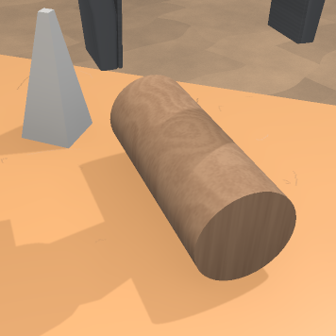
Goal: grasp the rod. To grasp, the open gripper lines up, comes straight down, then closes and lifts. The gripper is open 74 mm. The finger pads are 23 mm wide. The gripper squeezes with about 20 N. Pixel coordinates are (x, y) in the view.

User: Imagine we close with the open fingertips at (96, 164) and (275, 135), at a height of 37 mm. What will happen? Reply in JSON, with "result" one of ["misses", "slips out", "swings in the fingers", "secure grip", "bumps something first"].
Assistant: {"result": "slips out"}
